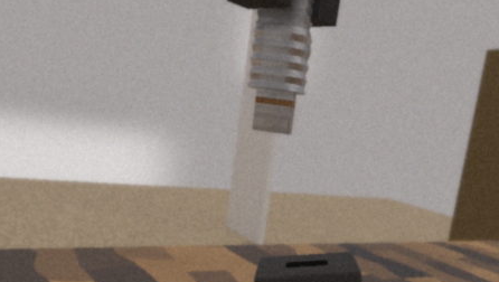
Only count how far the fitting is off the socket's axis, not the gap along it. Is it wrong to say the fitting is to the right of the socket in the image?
Yes
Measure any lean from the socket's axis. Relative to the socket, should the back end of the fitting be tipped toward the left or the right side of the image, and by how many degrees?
Toward the left side, 11 degrees
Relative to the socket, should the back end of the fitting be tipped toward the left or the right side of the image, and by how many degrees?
Toward the left side, 11 degrees
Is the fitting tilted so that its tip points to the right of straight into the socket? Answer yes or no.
no
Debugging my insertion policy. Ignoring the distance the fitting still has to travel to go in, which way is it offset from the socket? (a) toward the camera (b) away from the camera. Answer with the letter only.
b
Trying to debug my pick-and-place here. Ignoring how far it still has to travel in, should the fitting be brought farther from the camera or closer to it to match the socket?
Closer
